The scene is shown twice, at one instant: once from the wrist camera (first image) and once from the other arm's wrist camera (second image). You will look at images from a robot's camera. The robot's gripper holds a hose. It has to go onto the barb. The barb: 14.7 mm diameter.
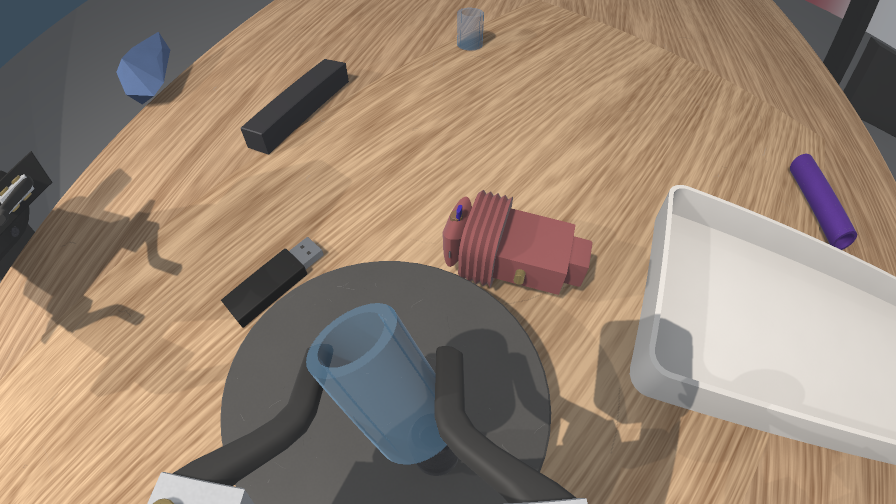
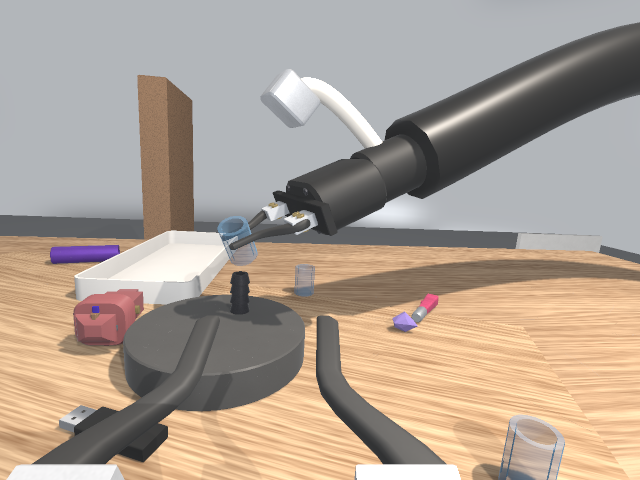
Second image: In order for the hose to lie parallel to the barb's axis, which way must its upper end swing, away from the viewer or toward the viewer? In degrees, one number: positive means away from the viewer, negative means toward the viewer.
30
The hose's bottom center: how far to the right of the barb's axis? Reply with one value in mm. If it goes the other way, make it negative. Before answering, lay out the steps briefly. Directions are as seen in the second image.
Bottom at [243, 255], barb at [240, 273]
Gap along the axis ≈ 14.3 mm
Pushed straight on, it lands at [243, 274]
Its miss has a component of 3.3 px to the right
Scale that way ≈ 1.37 px/mm
Offset = 3.3 / 1.37 = 2.4 mm
So: 2.4
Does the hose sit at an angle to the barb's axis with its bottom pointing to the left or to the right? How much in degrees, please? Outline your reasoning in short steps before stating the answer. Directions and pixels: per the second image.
Bottom at [243, 255]
20 mm back along its center line: [236, 236]
If it were straight, that would be at [244, 229]
The difference has a component of 7.6 px to the left
At about 1.44 px/mm, that's 7.6 / 1.44 = 5.3 mm
Its upper end leans asin(5.3 / 20) = 15° that way, so its bottom points to the right
So: Right, 15°
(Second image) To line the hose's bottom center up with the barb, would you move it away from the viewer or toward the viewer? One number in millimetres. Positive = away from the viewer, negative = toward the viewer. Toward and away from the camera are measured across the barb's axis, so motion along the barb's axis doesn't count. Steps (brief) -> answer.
The second image: bottom at [243, 255], barb at [240, 273]
The first image: bottom at [418, 427], barb at [433, 434]
Let g be the gap along the axis, d the offset away from the second image's camera, and s the offset to the right in the second image
s ≈ 2.4 mm
In the second image it looks 12.9 mm out along the axis: 0.95 g + 0.3 d = 12.9
In the first image it looks -3.2 mm across the axis (right is positive): 0.93 d - 0.36 s = -3.2
Solving: g = 14.4 mm, d = -2.5 mm
So: 2.5
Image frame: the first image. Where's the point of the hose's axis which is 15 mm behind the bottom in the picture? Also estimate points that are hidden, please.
[386, 387]
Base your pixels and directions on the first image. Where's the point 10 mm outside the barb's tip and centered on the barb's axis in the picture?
[432, 424]
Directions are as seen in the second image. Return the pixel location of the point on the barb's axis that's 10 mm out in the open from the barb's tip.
[240, 260]
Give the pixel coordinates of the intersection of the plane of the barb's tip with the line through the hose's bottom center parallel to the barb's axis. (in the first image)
[421, 440]
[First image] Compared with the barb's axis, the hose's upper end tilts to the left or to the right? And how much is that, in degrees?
Left, 24°
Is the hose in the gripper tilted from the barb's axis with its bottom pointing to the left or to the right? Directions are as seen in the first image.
Right
